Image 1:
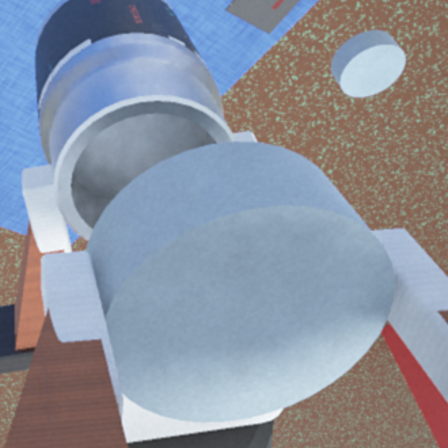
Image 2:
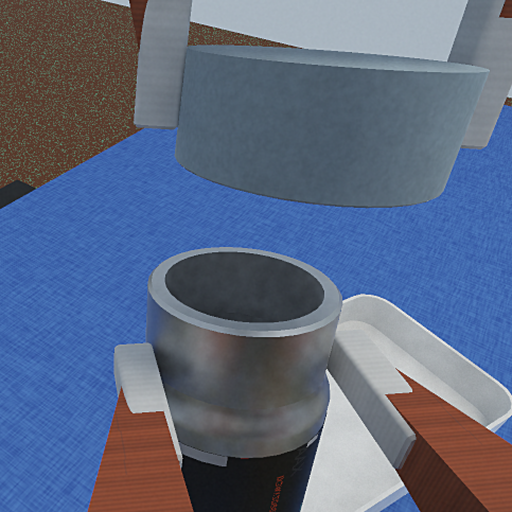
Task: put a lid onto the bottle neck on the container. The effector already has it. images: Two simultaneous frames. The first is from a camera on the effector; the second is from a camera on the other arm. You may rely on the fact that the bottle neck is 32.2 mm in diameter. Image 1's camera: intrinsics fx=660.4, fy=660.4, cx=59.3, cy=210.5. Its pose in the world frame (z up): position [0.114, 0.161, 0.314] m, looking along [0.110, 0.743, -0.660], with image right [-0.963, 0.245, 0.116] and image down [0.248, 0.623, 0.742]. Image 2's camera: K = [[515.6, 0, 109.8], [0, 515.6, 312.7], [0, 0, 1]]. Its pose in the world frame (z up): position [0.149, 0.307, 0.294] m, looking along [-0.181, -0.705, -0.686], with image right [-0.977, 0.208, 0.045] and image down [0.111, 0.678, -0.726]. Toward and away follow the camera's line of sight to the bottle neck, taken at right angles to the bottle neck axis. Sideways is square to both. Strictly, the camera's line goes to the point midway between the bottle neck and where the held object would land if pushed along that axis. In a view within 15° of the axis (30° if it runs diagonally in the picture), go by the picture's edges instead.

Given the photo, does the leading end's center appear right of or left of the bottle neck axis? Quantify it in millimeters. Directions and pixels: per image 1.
Right, 6 mm

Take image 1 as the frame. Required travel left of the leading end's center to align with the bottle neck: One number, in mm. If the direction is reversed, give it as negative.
6

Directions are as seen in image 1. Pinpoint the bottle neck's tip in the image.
[148, 183]

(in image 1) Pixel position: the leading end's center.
[212, 254]

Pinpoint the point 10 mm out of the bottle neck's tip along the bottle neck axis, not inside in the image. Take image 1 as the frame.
[158, 217]

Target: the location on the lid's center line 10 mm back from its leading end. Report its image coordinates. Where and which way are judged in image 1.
[235, 301]

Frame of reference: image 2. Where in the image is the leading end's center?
[300, 166]

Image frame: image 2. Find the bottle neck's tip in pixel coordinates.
[242, 282]

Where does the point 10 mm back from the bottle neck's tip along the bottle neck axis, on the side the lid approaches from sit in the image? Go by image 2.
[250, 227]

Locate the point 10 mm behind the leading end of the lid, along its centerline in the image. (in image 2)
[317, 95]

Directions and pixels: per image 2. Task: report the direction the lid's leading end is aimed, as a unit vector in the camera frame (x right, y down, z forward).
[-0.05, 0.86, 0.51]

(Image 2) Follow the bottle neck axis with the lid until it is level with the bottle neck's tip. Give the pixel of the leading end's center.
[279, 283]

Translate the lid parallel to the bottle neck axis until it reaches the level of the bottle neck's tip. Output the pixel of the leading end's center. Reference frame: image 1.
[184, 181]
